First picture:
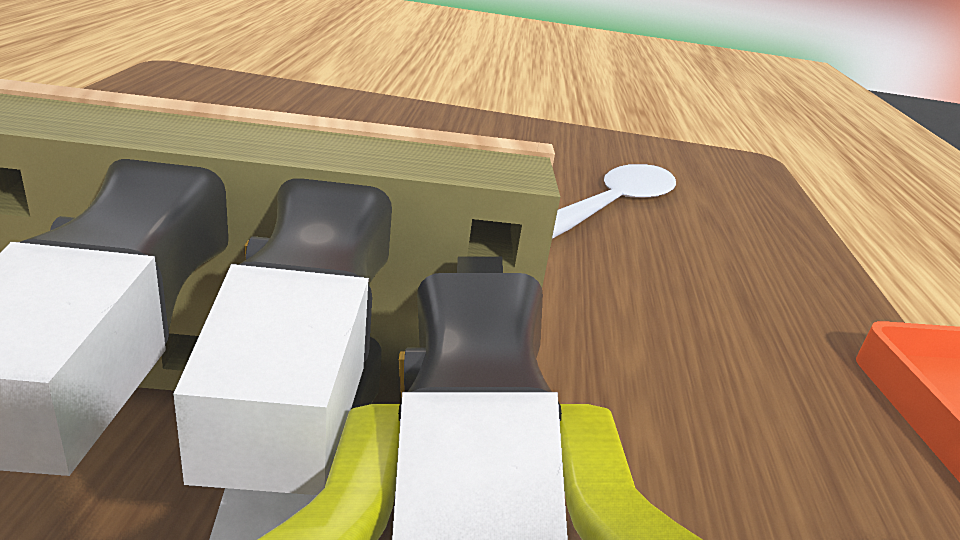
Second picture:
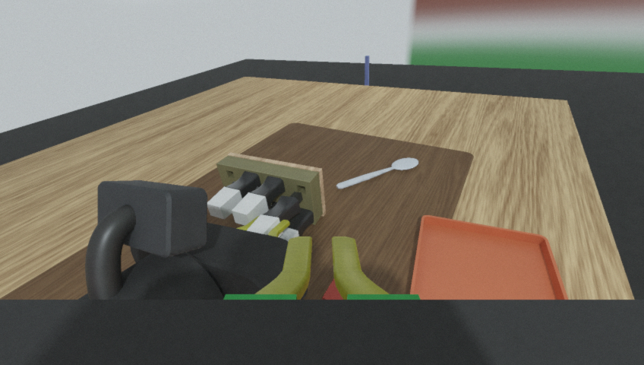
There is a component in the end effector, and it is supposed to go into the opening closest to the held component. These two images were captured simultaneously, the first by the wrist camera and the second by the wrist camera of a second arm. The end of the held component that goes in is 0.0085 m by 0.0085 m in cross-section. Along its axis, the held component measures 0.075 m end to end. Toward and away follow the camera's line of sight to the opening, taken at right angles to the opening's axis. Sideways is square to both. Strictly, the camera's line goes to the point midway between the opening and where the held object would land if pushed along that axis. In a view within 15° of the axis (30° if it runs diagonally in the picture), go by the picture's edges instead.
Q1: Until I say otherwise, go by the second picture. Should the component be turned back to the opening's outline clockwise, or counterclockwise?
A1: clockwise
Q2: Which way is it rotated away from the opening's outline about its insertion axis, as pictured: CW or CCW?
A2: CCW
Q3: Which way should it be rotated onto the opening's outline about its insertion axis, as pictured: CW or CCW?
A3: CW
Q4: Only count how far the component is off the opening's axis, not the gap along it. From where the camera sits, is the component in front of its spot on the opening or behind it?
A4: behind
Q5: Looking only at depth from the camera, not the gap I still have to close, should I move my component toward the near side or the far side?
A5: Toward the near side.
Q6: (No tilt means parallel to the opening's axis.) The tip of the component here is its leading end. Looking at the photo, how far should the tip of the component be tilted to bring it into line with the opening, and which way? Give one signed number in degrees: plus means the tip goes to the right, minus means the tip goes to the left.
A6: -2.2°
